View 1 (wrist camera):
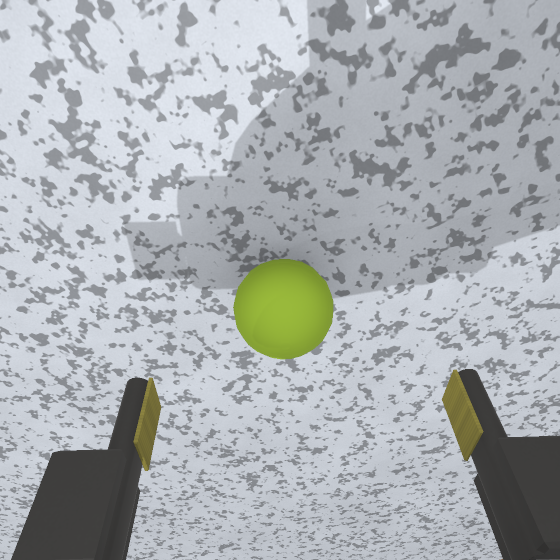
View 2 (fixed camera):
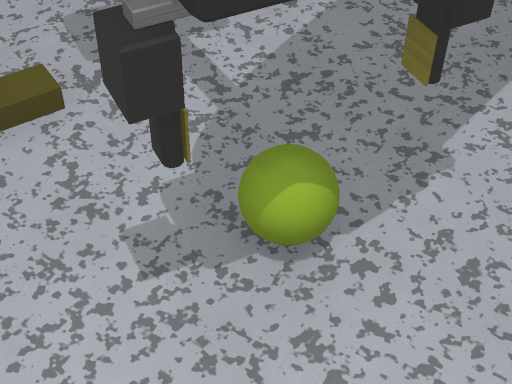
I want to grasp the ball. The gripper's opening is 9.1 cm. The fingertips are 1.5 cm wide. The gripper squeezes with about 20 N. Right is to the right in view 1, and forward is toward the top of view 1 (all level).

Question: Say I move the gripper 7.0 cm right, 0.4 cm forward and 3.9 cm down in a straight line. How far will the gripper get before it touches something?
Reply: About 4.1 cm
